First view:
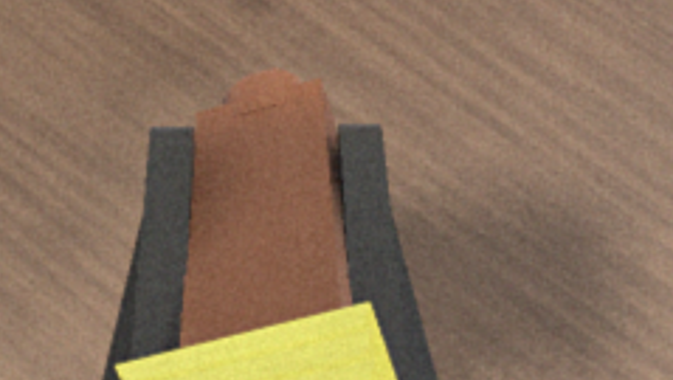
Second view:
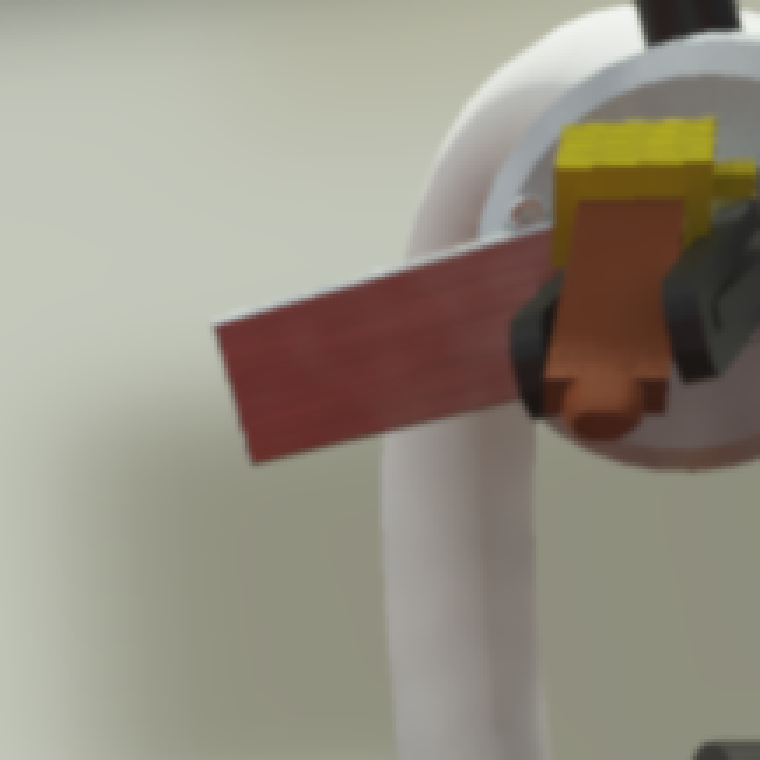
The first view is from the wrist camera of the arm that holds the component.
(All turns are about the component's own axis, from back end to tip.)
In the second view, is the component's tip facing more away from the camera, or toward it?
toward
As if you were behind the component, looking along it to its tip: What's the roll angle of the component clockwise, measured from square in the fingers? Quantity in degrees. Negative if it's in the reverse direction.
-16.5
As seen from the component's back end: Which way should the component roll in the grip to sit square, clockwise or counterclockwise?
clockwise
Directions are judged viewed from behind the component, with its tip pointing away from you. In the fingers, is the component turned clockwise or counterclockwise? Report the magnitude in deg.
16.5° counterclockwise
